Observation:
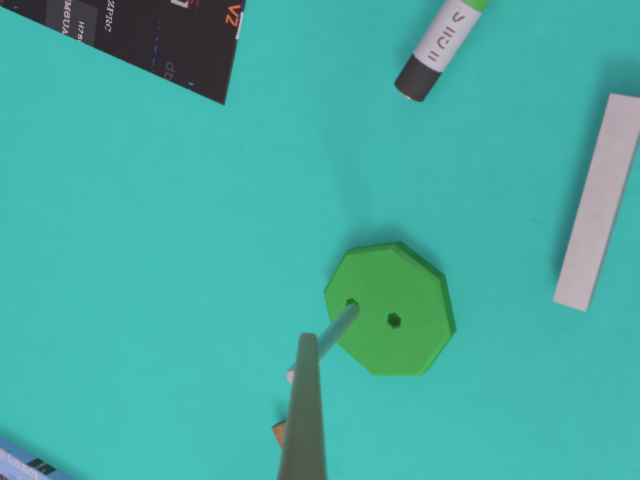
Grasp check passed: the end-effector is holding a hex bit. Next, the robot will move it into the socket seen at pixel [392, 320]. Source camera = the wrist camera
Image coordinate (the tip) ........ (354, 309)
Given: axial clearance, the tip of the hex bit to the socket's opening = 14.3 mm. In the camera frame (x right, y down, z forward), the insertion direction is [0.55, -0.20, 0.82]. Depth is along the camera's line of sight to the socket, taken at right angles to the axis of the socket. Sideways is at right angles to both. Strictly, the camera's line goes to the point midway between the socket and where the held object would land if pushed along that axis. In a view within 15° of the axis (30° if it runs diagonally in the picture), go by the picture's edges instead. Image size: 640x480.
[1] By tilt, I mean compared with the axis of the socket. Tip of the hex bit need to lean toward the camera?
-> Yes
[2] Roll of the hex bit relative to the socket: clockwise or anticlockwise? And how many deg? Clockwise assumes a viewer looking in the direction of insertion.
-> 0 degrees
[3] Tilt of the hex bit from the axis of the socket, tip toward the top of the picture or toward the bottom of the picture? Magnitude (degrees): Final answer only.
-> 8 degrees up
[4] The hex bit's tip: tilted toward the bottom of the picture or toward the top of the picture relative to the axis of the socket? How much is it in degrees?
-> 8 degrees up
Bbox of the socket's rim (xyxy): [386, 313, 399, 327]
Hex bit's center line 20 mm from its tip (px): (334, 331)
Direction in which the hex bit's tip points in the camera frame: [0.33, -0.22, 0.92]
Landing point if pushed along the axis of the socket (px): (375, 297)
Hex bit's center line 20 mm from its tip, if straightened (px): (319, 329)
